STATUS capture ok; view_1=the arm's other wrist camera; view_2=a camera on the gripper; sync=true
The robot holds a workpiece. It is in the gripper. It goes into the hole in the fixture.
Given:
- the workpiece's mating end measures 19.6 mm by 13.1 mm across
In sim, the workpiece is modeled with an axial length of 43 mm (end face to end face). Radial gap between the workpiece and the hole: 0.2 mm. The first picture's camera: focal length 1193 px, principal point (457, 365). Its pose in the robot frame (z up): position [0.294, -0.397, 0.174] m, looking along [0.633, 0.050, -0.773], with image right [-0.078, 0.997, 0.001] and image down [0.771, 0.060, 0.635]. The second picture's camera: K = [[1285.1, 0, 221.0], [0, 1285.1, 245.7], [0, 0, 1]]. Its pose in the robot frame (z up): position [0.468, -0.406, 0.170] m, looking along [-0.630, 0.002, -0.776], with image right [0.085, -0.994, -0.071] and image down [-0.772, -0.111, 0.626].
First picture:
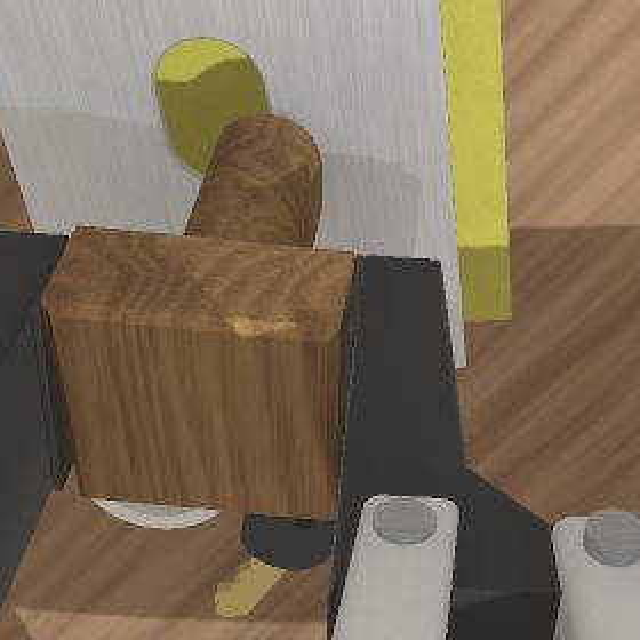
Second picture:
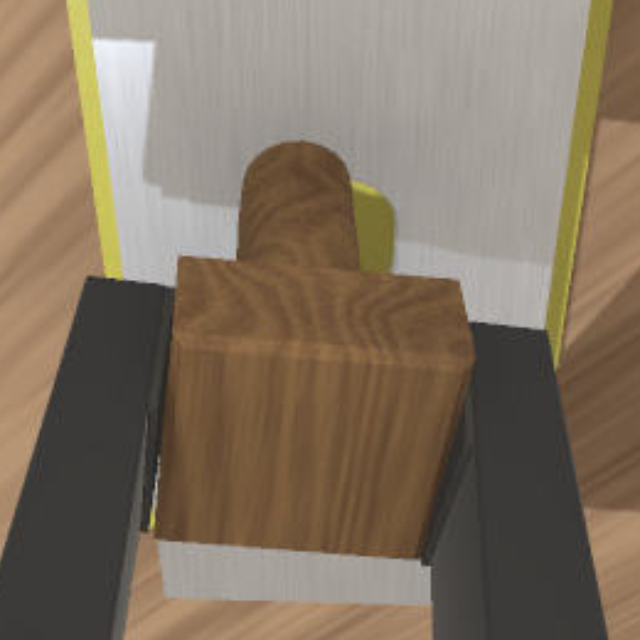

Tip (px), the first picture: (269, 181)
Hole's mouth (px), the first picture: (214, 116)
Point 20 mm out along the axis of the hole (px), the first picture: (186, 202)
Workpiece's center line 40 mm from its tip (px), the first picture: (203, 405)
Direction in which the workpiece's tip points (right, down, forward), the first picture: [0.05, -0.68, 0.73]
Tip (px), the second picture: (293, 209)
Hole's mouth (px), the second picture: (341, 245)
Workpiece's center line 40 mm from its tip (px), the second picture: (304, 440)
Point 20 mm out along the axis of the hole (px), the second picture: (341, 353)
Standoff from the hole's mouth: 2.8 mm
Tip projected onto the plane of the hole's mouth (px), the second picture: (293, 195)
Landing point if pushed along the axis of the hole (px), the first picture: (272, 170)
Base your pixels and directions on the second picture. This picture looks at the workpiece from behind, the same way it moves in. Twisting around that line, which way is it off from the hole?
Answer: Clockwise.
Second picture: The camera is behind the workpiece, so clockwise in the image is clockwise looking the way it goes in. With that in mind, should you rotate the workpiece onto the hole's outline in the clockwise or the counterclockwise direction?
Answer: Rotate it in the counterclockwise direction.
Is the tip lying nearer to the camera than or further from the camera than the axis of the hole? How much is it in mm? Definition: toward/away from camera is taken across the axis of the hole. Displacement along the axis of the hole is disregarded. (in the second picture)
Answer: Nearer, 7.8 mm
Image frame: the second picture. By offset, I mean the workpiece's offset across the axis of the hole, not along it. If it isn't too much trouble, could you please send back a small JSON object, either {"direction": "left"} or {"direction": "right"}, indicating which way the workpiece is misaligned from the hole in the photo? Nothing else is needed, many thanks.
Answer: {"direction": "left"}
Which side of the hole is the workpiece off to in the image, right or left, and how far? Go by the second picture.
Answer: Left, 6.1 mm
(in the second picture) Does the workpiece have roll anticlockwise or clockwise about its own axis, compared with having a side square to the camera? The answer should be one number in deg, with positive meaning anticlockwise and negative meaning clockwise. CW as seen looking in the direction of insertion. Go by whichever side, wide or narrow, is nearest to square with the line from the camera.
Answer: -9
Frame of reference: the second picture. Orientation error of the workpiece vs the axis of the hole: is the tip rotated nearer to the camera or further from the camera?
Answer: Further
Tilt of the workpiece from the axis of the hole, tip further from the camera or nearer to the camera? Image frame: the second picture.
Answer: Further
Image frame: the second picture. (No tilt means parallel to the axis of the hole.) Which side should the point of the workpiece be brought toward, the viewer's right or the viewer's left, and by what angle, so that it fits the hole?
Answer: The viewer's right, 3°
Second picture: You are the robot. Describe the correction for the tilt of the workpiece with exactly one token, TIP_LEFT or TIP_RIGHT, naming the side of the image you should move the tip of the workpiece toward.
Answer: TIP_RIGHT
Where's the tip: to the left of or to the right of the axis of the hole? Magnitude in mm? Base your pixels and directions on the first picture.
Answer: Right, 8.5 mm
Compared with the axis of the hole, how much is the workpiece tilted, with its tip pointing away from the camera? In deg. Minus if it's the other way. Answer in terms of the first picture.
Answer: -4
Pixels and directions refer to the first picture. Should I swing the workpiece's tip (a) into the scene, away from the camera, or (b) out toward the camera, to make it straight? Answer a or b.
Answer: a
